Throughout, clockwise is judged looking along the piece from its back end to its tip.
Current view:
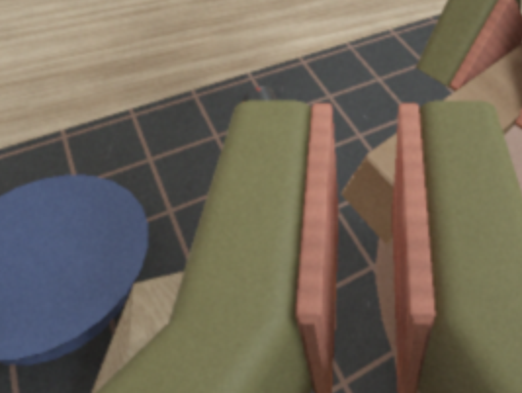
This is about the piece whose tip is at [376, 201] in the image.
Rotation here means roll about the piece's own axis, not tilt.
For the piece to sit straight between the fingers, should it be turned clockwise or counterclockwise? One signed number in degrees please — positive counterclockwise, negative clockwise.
-16
